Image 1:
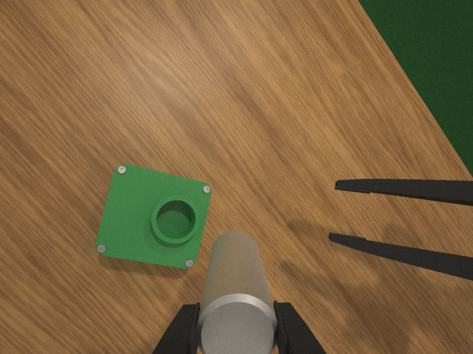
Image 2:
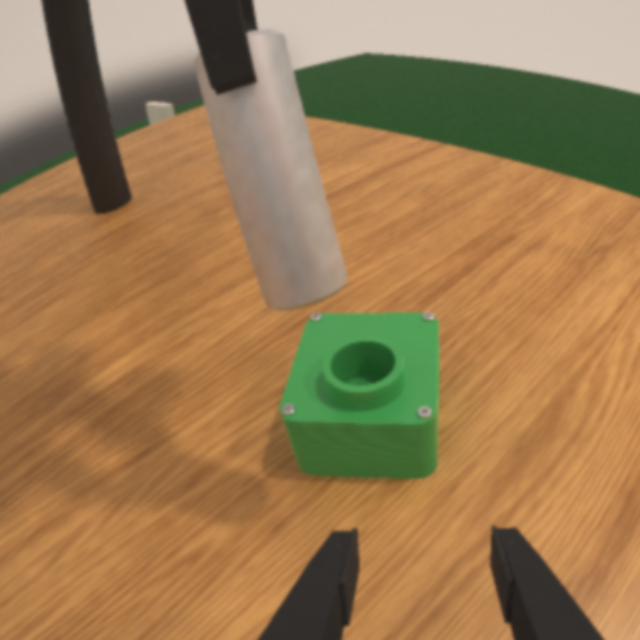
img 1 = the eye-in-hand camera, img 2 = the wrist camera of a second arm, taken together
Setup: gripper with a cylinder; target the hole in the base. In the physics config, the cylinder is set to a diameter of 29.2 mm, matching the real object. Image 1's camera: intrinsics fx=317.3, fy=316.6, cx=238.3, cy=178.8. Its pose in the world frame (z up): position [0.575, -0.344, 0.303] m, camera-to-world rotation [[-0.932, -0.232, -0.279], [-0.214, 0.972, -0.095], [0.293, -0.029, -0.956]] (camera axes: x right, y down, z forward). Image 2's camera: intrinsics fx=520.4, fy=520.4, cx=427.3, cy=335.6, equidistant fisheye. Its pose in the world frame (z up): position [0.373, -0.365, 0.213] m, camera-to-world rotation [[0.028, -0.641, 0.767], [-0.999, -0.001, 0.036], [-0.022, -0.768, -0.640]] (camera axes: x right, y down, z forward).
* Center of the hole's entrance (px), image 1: (176, 219)
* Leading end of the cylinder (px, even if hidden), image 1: (234, 252)
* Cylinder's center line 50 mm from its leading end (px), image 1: (236, 289)
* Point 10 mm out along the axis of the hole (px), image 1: (177, 220)
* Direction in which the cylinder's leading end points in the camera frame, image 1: [-0.02, -0.11, 0.99]
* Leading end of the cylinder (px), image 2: (307, 294)
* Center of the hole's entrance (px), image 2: (362, 362)
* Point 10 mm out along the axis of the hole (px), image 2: (360, 345)
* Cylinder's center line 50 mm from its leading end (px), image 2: (265, 150)
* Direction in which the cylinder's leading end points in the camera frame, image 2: [0.21, 0.88, 0.43]
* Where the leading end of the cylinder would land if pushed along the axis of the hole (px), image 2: (333, 415)
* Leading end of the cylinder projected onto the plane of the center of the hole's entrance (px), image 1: (213, 238)

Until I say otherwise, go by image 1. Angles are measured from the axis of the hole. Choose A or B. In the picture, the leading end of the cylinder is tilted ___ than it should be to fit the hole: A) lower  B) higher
B

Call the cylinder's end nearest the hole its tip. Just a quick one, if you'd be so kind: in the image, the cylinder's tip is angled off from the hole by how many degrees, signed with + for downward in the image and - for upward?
-8°

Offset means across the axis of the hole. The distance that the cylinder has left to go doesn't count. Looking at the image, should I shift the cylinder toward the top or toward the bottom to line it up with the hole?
Shift it toward the top of the image.

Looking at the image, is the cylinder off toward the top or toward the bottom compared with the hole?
It's off toward the bottom of the image.

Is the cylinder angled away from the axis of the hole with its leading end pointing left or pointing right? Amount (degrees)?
Right, 16 deg

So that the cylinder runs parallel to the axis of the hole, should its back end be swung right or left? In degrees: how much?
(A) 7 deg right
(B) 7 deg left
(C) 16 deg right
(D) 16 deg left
C

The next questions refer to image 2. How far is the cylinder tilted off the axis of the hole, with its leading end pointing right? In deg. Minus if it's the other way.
7

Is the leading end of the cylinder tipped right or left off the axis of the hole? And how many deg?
Right, 7 deg
